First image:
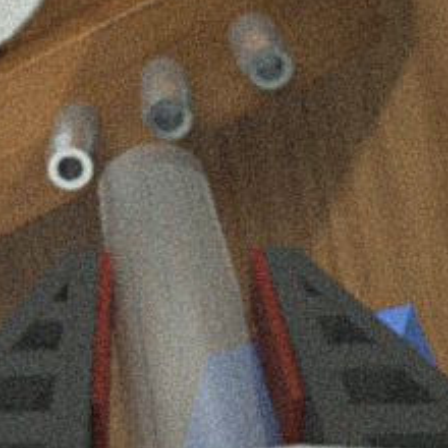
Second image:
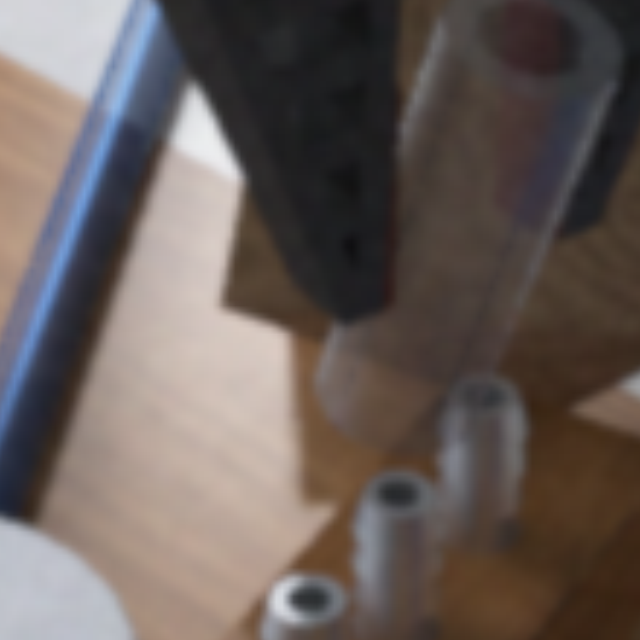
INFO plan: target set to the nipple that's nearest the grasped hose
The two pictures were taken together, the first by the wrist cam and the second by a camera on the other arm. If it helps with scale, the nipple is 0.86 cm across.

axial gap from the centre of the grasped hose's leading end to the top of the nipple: 15.0 mm
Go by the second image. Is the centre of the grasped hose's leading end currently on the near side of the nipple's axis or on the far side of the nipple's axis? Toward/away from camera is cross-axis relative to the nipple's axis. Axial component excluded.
near side
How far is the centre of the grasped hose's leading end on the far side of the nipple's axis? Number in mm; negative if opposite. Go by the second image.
-4.5
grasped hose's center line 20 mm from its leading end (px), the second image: (453, 243)
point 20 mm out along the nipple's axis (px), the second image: (403, 325)
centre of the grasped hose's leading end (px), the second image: (394, 399)
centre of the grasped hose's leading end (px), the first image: (152, 185)
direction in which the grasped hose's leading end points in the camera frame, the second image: [-0.12, 0.63, 0.77]
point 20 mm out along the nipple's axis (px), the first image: (177, 179)
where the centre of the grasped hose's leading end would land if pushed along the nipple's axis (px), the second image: (391, 524)
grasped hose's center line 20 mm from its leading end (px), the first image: (177, 309)
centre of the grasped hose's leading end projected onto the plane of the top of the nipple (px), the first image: (149, 139)
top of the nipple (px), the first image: (169, 118)
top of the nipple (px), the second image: (399, 493)
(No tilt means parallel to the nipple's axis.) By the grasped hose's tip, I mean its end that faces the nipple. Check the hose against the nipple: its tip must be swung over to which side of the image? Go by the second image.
Right
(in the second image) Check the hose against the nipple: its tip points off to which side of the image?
Left
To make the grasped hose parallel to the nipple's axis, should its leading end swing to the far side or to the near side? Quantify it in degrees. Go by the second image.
8 degrees to the near side
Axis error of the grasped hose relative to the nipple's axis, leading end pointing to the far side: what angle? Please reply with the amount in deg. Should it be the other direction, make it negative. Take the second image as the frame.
8
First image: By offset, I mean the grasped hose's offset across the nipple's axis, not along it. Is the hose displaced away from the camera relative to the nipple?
Yes
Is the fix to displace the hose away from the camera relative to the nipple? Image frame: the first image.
No
